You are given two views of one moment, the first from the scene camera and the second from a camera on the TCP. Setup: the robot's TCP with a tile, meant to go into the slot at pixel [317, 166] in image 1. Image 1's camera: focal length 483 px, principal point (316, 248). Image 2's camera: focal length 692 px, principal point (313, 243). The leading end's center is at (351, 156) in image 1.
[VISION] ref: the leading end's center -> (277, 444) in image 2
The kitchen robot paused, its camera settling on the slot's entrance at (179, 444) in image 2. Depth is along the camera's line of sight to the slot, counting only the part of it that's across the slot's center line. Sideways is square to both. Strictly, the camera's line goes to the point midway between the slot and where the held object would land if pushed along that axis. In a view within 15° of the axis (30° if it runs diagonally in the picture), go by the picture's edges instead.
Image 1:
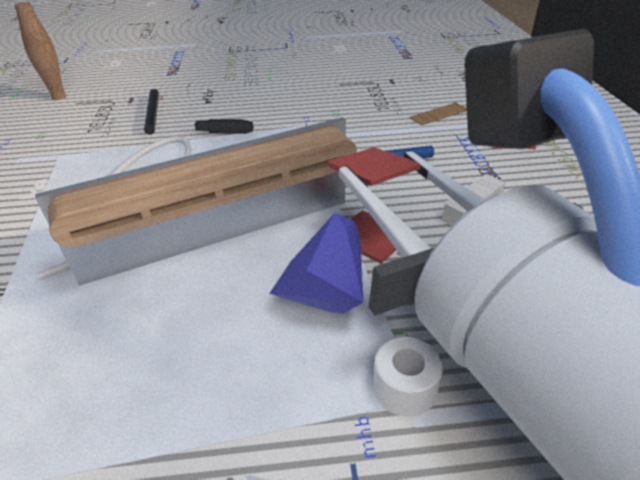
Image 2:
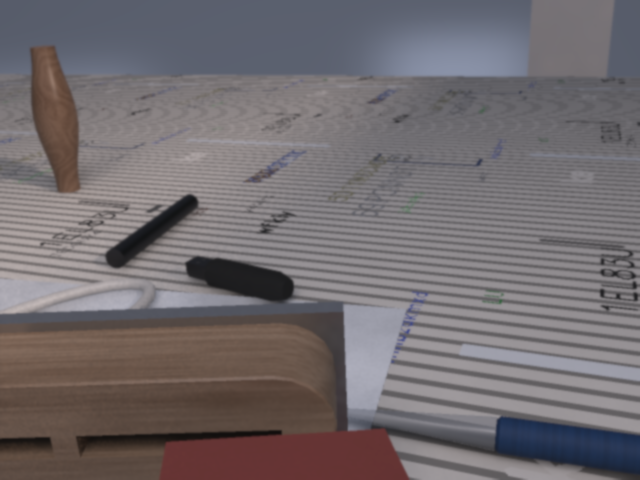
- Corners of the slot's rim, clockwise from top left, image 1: (289, 170), (343, 155), (343, 162), (289, 177)
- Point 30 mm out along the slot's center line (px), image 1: (341, 191)
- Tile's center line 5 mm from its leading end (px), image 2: (279, 460)
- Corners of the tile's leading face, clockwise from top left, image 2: (166, 441), (384, 427), (384, 446), (167, 460)
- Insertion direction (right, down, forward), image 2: [0.02, -0.37, 0.93]
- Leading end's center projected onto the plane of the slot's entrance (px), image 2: (280, 411)
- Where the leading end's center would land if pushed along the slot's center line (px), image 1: (344, 149)
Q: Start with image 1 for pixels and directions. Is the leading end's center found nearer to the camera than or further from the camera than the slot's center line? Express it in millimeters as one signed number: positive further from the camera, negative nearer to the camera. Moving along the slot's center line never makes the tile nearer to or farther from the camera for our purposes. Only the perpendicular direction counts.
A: 6.0
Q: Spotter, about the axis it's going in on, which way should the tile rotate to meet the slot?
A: Counterclockwise
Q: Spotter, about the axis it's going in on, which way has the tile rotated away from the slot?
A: Clockwise
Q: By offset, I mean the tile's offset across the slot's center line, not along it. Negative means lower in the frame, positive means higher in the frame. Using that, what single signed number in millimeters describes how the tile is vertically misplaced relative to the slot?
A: +17.8 mm
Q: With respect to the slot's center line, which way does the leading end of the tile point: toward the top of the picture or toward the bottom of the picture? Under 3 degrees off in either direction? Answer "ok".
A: Down
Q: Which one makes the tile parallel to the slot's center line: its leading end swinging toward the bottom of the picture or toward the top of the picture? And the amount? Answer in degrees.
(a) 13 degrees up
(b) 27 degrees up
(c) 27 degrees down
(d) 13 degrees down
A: a
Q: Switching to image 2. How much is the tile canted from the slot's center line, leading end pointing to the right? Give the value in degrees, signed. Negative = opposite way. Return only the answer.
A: -6
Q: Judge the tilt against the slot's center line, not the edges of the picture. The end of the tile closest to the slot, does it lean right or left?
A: It leans left.
